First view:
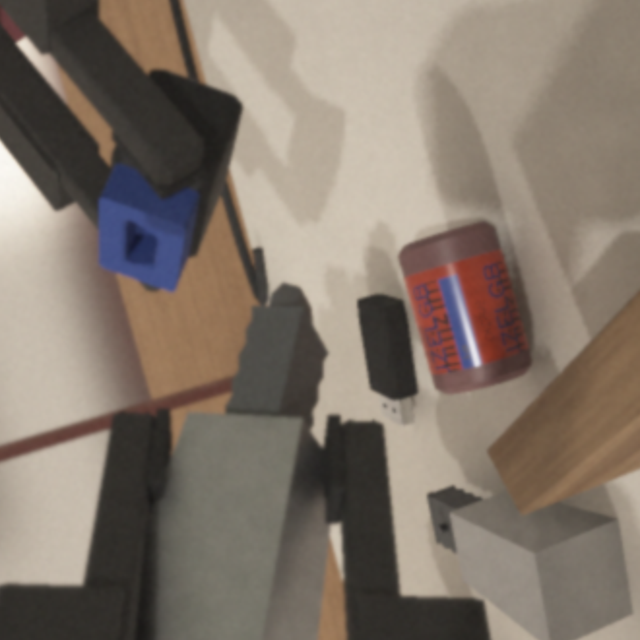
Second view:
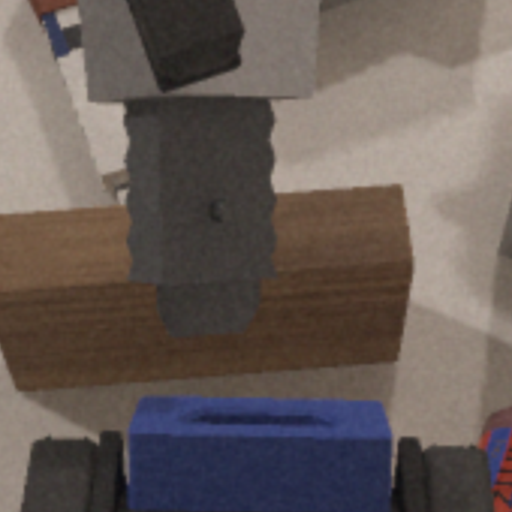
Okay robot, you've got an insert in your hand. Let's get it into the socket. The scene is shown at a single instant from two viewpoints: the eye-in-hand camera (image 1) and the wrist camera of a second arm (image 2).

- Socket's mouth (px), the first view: (139, 248)
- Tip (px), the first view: (298, 298)
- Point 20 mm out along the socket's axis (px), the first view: (101, 338)
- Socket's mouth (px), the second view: (260, 416)
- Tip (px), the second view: (203, 333)
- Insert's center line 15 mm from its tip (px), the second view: (201, 213)
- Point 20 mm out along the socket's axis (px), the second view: (264, 223)
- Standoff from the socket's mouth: 2.6 mm
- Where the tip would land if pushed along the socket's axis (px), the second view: (203, 353)
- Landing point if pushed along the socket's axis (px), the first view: (302, 286)
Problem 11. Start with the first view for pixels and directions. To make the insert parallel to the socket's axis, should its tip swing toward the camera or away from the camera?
Toward
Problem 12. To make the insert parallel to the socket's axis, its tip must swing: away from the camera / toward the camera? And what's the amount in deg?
Toward, 2.3°
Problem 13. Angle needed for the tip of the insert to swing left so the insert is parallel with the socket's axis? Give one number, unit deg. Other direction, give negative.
-4.0
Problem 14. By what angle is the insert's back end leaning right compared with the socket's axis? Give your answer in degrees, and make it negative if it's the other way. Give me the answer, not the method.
+4.0
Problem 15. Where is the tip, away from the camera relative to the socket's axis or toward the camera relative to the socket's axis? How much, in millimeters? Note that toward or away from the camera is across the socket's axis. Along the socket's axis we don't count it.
Toward, 9.0 mm
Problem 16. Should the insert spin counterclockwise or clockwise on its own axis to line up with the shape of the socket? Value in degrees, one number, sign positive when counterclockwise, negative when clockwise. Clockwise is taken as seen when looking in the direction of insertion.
-30.2
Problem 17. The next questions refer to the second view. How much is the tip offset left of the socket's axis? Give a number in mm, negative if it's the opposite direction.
+6.7
